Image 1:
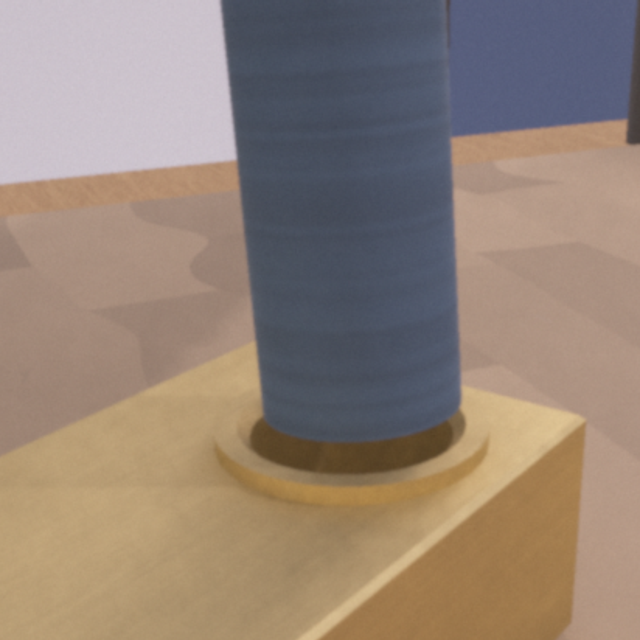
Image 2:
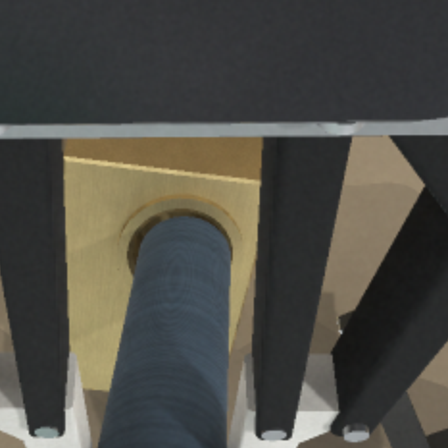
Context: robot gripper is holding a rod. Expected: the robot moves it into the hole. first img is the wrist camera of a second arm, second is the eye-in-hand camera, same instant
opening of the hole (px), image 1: (351, 421)
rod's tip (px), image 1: (362, 403)
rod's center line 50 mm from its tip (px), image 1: (338, 80)
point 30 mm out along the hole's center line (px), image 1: (348, 239)
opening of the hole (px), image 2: (179, 256)
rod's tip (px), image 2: (184, 258)
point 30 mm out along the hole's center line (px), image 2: (181, 306)
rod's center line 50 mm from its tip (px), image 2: (174, 344)
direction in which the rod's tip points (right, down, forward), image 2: [0.12, -0.63, 0.76]
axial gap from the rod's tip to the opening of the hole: 3.0 mm
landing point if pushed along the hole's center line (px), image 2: (184, 254)
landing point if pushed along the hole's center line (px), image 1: (362, 420)

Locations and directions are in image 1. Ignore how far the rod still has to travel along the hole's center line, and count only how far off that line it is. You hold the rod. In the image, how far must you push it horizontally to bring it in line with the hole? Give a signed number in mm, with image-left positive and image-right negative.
+1.8 mm

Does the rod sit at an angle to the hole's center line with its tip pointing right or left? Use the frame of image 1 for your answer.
right

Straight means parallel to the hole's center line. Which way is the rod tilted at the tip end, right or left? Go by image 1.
Right

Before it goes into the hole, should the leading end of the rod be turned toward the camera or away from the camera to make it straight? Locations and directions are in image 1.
away

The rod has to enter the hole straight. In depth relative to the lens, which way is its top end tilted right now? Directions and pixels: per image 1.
Away from the lens

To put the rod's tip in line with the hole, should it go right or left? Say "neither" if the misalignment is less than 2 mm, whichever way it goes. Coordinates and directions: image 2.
neither

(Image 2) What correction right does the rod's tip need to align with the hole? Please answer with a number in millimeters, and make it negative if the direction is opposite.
-1.6
